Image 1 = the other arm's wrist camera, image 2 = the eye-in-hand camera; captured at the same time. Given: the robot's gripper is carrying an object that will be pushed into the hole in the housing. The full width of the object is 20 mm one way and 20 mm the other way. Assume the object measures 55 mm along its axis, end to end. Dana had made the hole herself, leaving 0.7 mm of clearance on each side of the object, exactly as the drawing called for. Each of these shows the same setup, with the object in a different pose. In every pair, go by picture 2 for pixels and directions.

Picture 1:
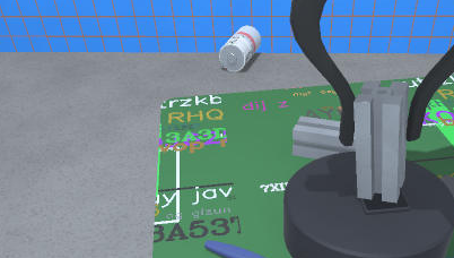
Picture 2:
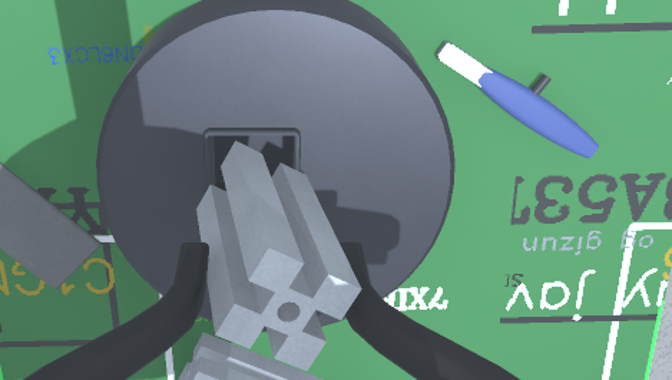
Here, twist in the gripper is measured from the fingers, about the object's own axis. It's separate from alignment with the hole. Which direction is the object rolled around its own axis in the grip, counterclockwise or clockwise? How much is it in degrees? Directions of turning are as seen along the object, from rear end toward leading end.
clockwise, 30°
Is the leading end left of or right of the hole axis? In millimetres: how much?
0.0 mm
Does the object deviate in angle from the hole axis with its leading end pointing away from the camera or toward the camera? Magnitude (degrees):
away, 1°
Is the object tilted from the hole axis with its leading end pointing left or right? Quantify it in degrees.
left, 8°
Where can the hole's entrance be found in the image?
[252, 176]

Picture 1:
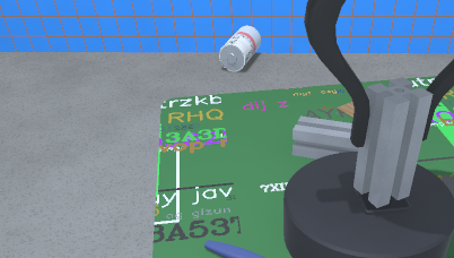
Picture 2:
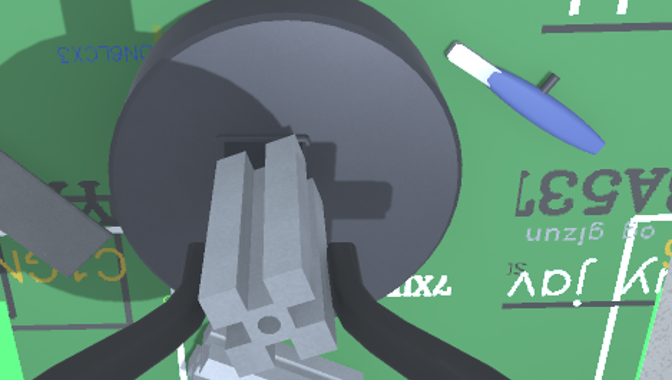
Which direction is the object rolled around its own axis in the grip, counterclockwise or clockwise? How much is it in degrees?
counterclockwise, 21°
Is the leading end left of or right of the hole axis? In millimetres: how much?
right, 2.0 mm
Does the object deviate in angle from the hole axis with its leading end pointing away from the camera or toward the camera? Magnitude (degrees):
0°
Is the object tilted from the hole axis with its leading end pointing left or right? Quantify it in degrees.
0°
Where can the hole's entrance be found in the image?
[262, 180]

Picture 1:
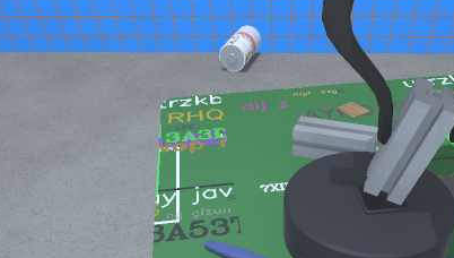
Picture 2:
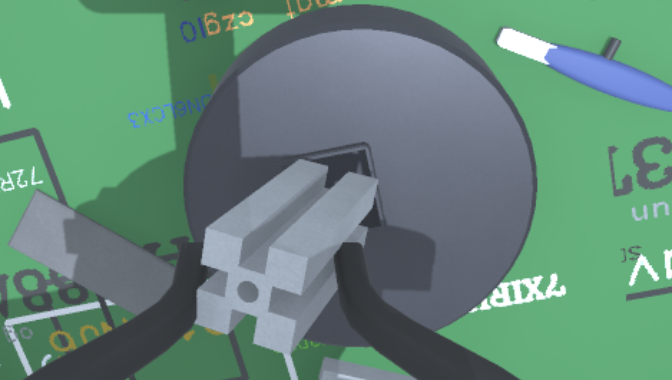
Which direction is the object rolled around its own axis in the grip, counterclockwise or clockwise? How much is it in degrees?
clockwise, 10°
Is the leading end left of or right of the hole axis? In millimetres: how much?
left, 0.1 mm
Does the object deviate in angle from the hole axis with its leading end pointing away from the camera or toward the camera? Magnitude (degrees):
away, 6°
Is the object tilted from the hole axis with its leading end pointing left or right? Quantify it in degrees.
right, 15°
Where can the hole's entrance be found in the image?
[331, 196]

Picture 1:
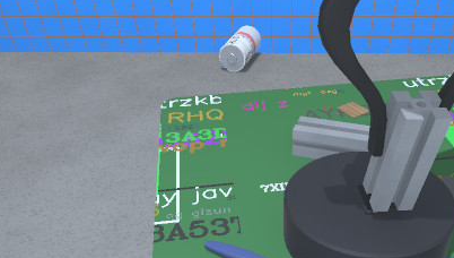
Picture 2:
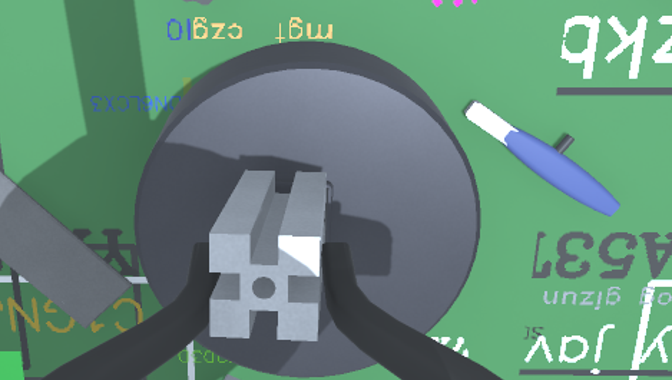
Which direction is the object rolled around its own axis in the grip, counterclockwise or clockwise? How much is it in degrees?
0°
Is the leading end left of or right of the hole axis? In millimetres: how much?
right, 0.1 mm
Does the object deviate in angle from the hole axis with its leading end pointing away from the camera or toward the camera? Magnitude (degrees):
away, 8°
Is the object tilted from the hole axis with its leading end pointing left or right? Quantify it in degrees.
right, 4°
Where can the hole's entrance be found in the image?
[284, 225]

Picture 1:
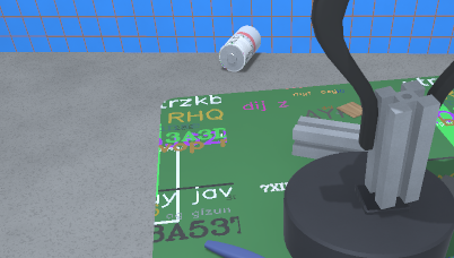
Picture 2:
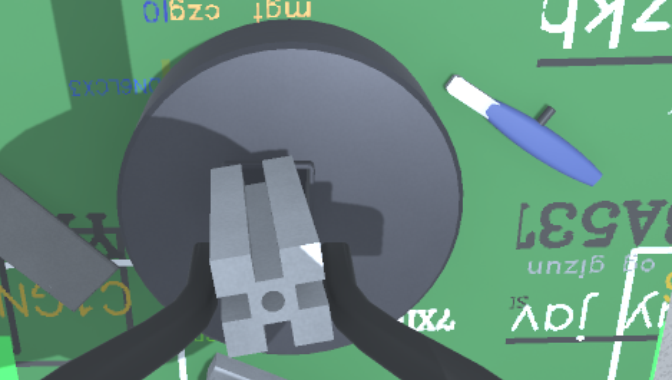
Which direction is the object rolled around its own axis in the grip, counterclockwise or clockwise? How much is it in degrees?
counterclockwise, 9°
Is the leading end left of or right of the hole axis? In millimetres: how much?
left, 2.5 mm
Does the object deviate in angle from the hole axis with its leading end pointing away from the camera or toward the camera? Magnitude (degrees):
away, 6°
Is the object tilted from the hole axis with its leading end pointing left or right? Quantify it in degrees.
left, 4°
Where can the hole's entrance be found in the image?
[267, 206]

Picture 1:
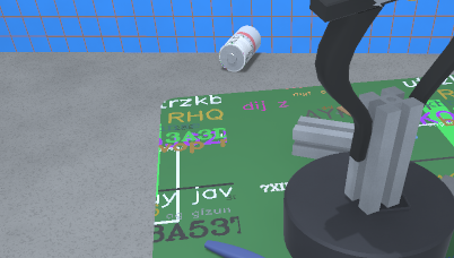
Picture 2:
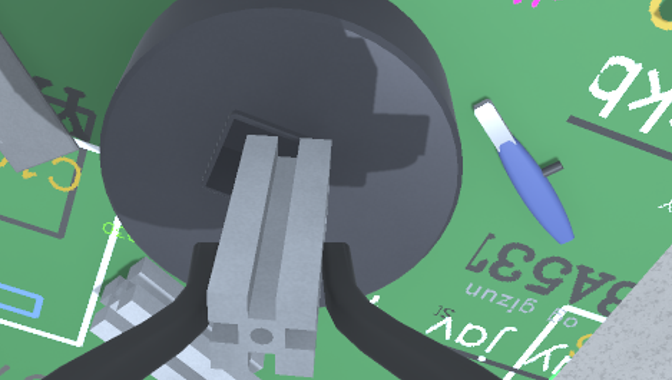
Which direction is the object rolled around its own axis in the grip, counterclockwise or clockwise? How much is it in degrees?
0°
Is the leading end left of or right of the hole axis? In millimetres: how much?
right, 6.9 mm
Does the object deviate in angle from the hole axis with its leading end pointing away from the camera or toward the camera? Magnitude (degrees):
0°
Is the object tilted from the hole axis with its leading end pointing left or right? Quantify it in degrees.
right, 2°
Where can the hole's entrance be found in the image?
[260, 168]
